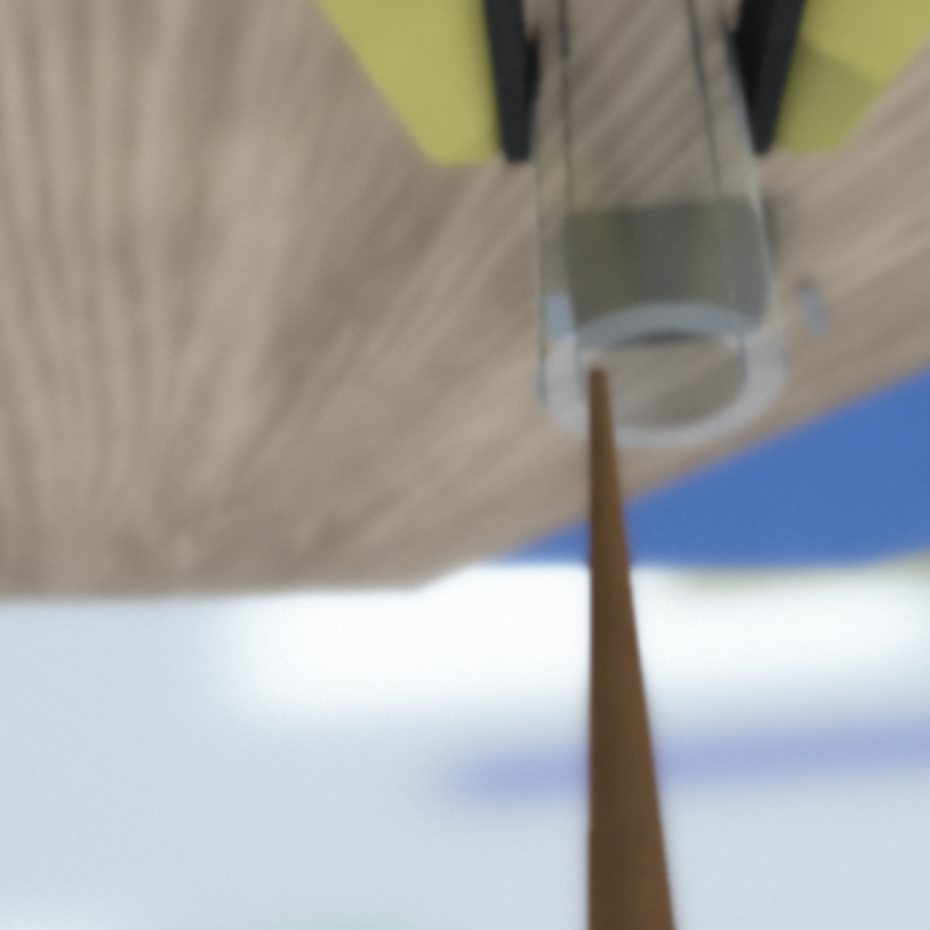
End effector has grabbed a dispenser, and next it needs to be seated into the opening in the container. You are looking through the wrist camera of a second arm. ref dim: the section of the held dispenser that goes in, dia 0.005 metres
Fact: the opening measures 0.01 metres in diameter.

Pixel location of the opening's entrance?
(662, 384)
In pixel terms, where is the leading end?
(597, 373)
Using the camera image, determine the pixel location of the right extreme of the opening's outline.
(747, 377)
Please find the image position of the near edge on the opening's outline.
(661, 331)
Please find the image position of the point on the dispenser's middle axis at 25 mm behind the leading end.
(625, 835)
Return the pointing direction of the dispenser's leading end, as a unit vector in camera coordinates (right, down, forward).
[-0.06, -0.90, 0.44]
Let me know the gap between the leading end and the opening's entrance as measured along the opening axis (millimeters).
0.5 mm
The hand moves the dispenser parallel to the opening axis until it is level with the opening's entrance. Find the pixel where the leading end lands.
(597, 366)
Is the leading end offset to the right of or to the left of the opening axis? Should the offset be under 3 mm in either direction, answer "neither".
Left
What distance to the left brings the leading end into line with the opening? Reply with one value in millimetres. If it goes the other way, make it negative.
-3.6
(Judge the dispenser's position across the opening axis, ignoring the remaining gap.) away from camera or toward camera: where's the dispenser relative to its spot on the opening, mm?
toward camera, 2.3 mm
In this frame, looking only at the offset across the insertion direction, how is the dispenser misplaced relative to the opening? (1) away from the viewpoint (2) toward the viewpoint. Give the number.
2
